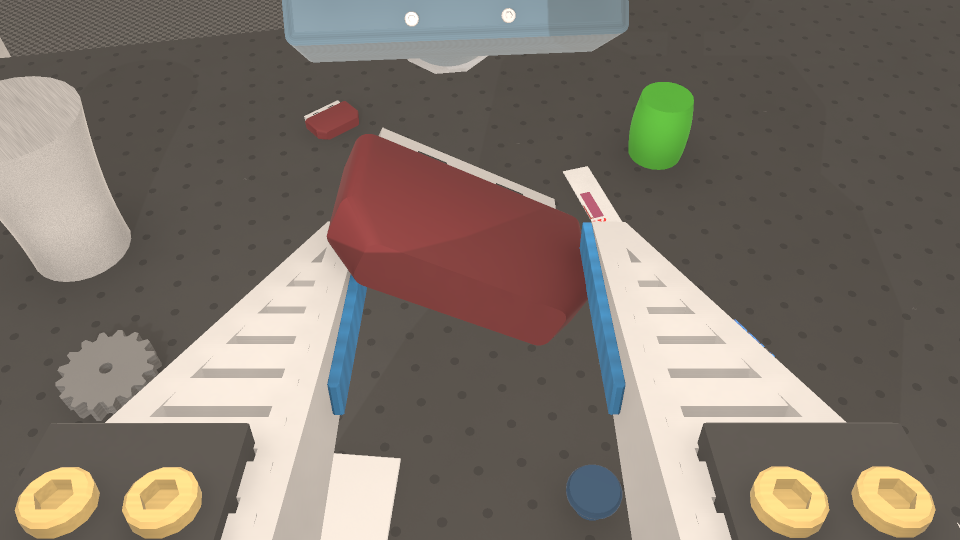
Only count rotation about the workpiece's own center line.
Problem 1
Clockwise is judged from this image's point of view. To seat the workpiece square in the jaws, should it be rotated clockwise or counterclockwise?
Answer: Counterclockwise
